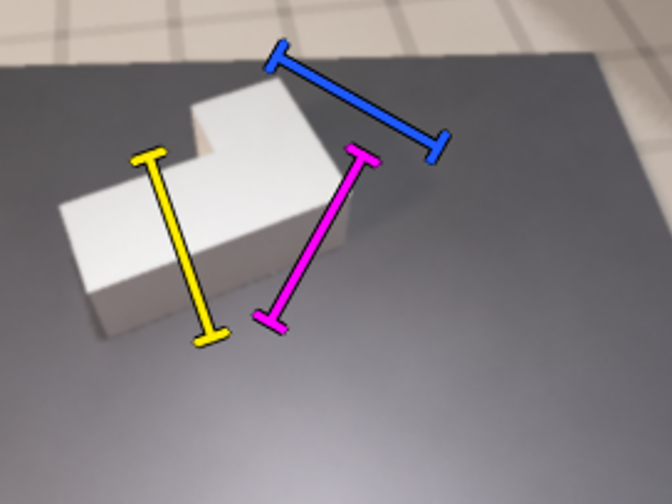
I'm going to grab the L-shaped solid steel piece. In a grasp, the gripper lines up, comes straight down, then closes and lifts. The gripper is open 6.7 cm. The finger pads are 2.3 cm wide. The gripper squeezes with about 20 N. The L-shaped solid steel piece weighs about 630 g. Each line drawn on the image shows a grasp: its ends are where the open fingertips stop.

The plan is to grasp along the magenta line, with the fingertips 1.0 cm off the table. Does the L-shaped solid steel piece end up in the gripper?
No.
